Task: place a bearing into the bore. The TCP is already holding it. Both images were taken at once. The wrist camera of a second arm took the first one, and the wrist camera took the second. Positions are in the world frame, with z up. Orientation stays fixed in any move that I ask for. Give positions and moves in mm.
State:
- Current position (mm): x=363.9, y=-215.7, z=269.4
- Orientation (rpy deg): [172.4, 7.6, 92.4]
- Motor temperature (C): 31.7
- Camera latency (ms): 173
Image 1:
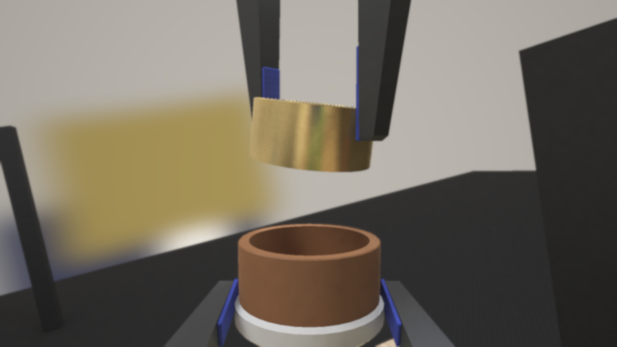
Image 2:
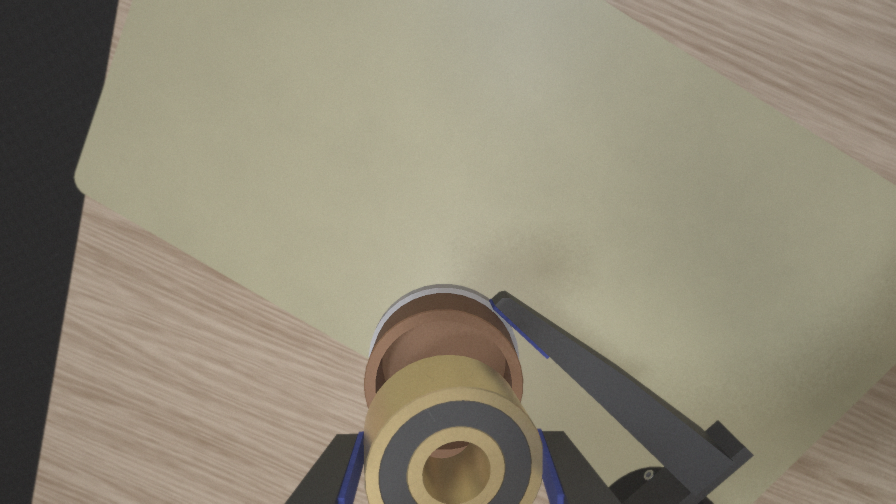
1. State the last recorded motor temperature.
31.7 C
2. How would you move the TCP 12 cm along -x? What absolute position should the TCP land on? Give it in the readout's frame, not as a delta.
x=243.9, y=-215.7, z=269.4
